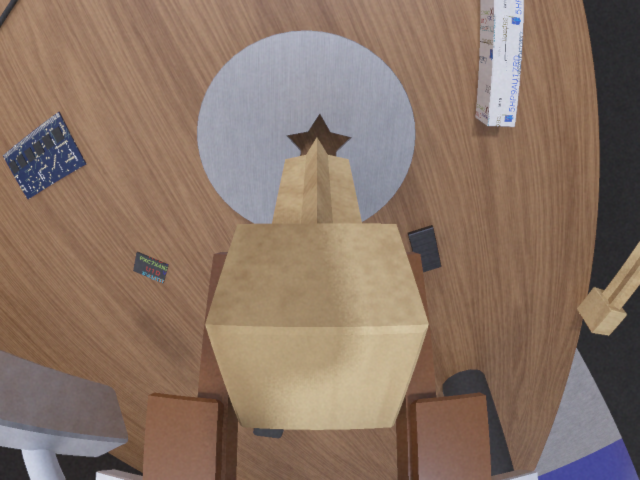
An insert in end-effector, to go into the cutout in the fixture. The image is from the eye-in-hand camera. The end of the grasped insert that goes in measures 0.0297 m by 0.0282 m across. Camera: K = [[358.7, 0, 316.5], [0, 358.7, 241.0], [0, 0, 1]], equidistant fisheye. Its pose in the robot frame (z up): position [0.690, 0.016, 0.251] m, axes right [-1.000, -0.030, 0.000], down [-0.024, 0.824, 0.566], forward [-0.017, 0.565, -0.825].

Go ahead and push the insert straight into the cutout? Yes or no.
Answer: Yes. It's lined up and straight, so slide it straight in.
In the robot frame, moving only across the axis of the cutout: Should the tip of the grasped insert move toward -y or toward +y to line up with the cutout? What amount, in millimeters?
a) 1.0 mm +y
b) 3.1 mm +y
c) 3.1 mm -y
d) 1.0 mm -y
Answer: a
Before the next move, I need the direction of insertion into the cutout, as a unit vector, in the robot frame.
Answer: [0.00, 0.00, -1.00]
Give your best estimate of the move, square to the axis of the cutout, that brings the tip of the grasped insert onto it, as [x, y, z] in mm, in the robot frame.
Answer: [-1.0, 1.0, 0.0]
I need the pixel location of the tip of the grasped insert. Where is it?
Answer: [316, 168]
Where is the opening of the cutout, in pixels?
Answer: [318, 146]
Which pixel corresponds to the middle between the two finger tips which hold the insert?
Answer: [316, 259]
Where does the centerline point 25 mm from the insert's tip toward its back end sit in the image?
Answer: [316, 191]
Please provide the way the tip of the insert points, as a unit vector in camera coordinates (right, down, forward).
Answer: [0.00, -0.57, 0.82]
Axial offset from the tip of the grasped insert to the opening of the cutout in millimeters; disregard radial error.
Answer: 35.1 mm
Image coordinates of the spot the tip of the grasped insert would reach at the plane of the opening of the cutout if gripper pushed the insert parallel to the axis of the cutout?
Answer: [316, 144]
